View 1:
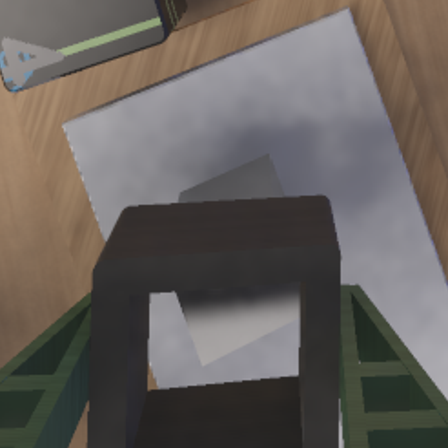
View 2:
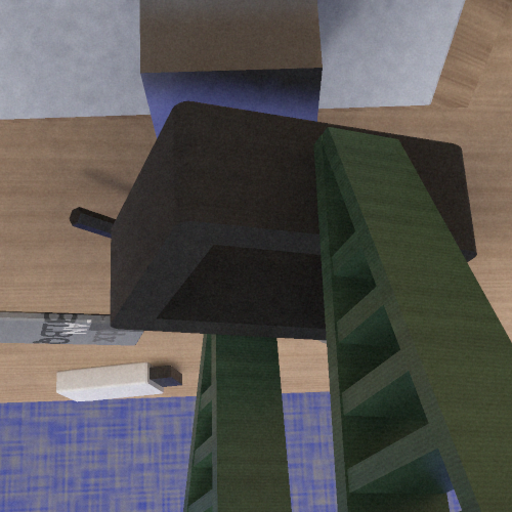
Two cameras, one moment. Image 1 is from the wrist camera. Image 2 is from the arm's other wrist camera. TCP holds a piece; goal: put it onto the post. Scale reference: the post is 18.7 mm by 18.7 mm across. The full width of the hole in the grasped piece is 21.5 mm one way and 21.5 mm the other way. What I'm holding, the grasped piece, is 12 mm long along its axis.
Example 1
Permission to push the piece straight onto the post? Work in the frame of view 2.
No. Turn the piece 21° counterclockwise, as seen from its back end. Move the piece 4.0 mm left. Then push it straight on.

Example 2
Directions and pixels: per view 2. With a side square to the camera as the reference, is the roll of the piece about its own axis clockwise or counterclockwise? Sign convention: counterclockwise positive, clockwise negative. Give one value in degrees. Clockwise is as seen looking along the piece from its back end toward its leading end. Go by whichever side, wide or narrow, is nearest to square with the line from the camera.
-22

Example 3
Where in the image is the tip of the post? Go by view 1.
(238, 285)

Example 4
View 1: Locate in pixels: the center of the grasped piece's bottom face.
(226, 305)

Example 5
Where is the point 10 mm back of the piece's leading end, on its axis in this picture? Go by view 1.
(219, 365)

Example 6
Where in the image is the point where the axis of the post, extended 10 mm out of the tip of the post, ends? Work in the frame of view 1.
(236, 333)

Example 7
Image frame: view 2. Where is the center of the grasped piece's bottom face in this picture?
(275, 190)

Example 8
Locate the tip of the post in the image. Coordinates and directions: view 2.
(235, 115)

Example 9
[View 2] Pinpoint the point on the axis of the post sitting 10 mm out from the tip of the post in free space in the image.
(238, 196)

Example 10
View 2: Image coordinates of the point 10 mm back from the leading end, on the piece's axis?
(280, 275)

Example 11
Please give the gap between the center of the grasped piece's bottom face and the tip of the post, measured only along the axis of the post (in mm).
9.5 mm

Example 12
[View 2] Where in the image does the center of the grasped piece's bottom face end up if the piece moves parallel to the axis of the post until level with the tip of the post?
(271, 113)

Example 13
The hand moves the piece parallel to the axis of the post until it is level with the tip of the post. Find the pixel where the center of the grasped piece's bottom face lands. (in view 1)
(229, 262)

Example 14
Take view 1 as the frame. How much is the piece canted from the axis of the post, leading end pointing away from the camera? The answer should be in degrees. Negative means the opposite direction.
-1

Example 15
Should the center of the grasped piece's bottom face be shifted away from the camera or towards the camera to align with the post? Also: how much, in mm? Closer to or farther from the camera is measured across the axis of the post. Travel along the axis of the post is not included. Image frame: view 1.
Away, 3.7 mm

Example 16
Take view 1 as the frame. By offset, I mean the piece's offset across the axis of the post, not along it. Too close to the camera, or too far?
Too close.
